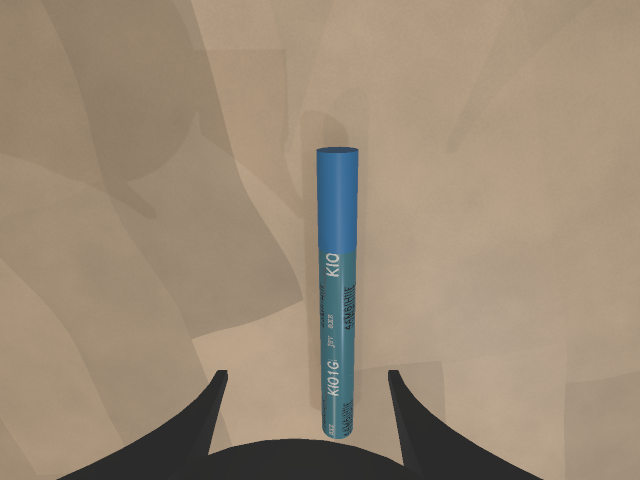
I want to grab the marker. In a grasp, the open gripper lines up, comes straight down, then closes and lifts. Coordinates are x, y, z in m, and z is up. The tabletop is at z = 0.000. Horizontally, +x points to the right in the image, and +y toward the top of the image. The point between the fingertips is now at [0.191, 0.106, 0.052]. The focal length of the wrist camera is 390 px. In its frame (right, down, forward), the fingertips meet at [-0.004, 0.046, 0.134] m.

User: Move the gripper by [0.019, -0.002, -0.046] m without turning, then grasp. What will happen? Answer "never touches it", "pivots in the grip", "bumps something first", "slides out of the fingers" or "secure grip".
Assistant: secure grip
